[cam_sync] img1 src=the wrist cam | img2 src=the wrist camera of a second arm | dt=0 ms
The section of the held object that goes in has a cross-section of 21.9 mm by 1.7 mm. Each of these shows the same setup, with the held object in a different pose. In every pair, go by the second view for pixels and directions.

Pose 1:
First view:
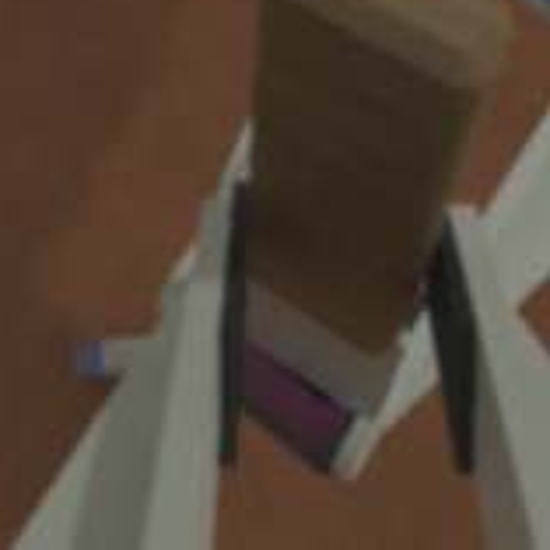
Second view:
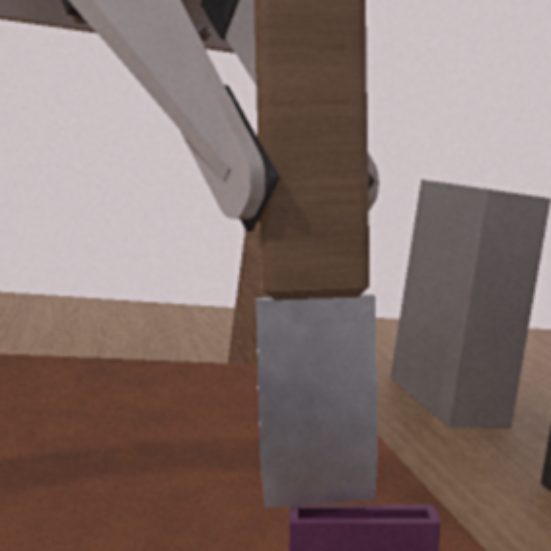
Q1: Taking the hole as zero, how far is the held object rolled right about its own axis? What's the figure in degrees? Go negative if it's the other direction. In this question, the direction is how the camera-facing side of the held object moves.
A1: 5
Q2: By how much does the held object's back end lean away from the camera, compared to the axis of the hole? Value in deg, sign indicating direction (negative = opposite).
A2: -1
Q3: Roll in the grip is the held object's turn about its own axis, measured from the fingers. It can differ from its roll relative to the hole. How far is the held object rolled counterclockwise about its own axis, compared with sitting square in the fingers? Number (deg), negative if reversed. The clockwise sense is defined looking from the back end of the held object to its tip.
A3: -29
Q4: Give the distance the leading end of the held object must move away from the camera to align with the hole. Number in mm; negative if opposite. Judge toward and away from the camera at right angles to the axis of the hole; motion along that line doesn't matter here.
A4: -0.8
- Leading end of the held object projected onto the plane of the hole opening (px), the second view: (319, 510)
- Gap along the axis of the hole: 1.6 mm

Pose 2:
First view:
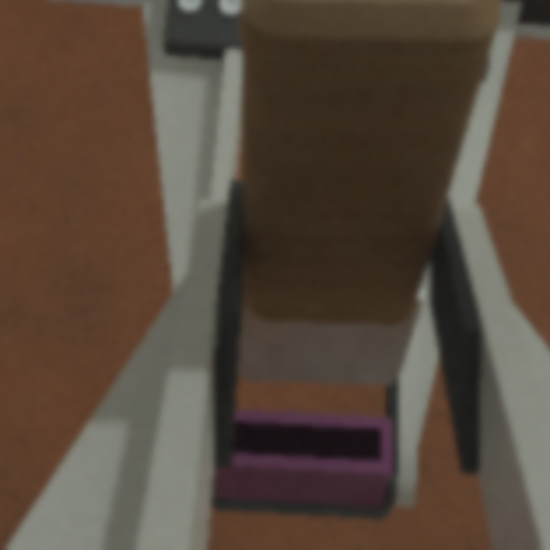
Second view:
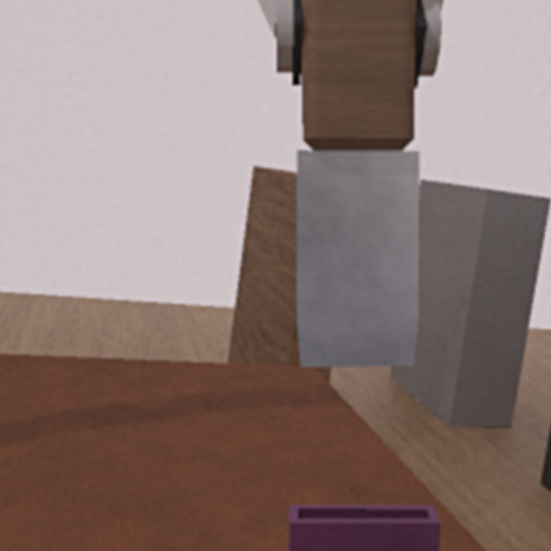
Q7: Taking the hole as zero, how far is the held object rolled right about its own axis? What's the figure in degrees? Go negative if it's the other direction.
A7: 2
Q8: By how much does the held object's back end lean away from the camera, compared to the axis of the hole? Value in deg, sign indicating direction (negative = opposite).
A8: 0
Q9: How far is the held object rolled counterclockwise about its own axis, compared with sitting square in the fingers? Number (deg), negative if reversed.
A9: 0
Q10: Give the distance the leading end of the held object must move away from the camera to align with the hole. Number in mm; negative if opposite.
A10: 1.7
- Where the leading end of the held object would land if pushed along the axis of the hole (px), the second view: (354, 517)
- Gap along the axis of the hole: 28.3 mm

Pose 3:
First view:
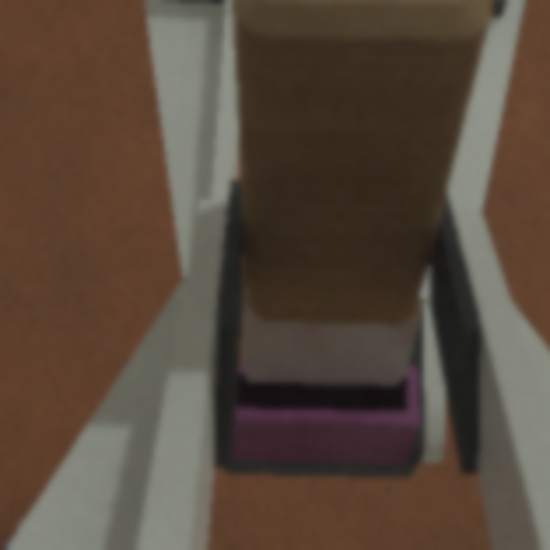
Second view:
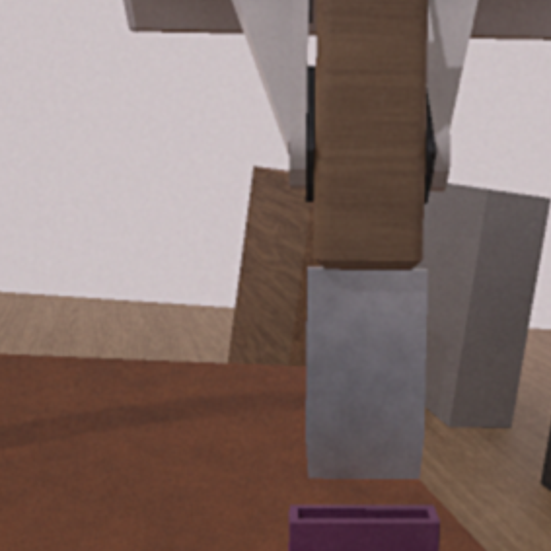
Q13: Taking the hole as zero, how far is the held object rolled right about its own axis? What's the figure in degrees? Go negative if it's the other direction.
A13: 0
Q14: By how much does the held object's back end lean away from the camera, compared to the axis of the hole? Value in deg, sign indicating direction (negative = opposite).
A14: 0
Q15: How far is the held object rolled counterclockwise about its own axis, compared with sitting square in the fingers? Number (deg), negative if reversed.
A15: 0
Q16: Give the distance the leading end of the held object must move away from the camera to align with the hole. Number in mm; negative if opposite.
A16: 0.0
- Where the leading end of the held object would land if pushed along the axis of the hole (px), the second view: (363, 513)
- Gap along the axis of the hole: 6.9 mm

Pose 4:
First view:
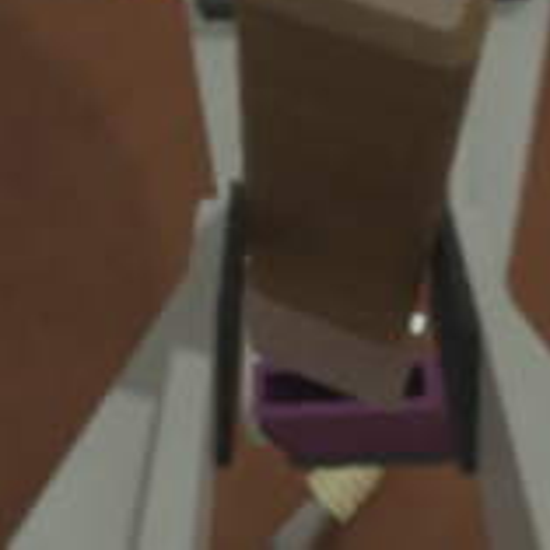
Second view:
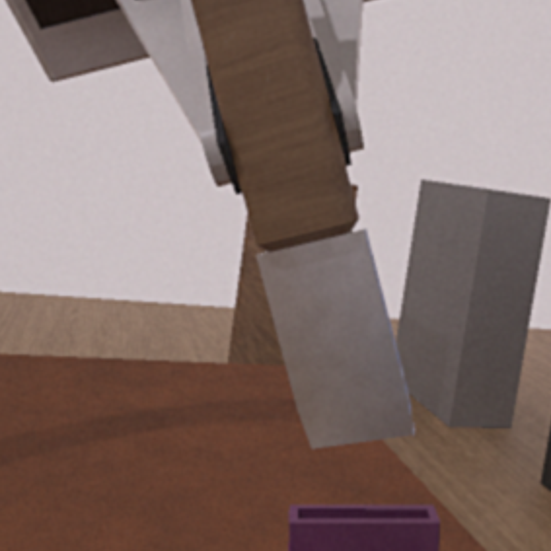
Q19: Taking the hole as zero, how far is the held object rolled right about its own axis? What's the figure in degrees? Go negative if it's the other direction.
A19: -20
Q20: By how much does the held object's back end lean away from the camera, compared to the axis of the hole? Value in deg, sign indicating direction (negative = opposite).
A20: -1
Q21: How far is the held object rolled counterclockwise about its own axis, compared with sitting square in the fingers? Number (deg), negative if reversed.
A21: -20
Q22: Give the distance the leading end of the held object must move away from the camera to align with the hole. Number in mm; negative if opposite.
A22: -2.4
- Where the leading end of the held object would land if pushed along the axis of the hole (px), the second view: (361, 507)
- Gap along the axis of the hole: 12.9 mm

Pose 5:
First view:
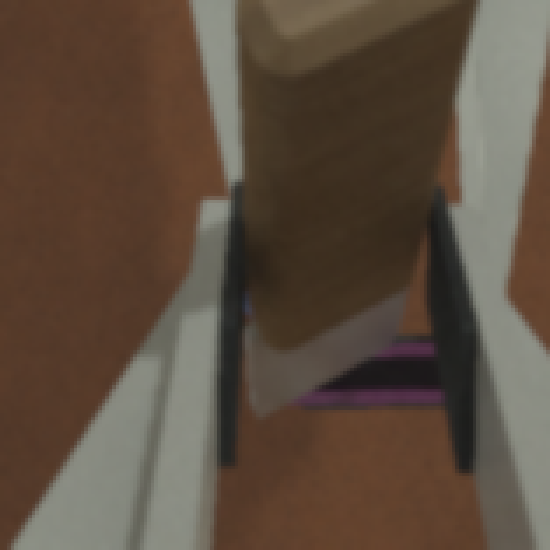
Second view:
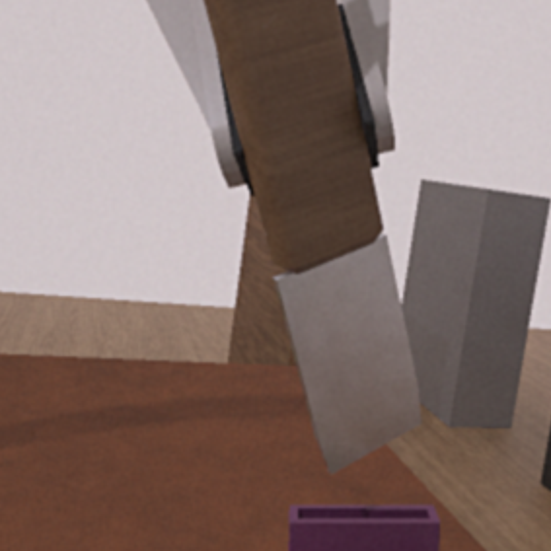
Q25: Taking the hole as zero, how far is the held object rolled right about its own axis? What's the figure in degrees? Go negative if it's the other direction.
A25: 27
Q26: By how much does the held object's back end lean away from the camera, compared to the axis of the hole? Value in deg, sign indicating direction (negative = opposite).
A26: -16
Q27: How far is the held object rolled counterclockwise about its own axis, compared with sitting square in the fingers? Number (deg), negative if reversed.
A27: 27
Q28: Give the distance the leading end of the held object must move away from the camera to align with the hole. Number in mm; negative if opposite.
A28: -0.7
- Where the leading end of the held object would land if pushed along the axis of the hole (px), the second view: (375, 512)
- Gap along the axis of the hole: 12.5 mm
